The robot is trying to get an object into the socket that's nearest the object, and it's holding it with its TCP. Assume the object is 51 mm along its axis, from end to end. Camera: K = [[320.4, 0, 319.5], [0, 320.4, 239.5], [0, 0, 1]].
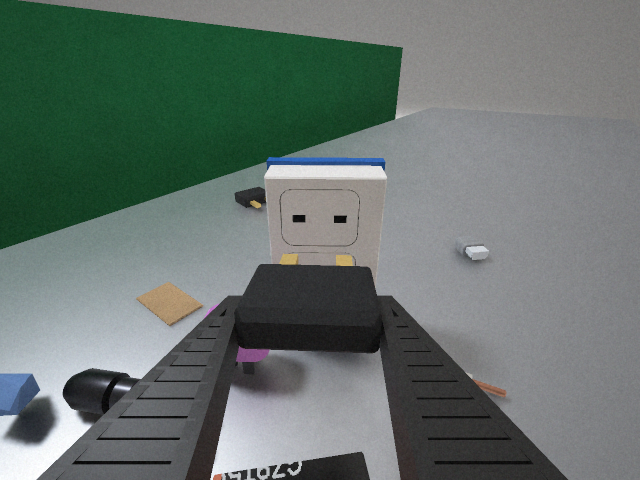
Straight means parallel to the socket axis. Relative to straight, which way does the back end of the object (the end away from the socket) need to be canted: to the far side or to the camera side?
Far side
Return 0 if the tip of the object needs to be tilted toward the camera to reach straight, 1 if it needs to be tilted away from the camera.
0
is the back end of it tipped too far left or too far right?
left
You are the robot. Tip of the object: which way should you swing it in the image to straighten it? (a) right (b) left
b
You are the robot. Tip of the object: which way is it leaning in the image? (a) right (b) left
a
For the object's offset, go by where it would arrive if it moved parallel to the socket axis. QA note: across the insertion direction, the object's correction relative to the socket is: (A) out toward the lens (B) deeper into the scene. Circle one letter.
B
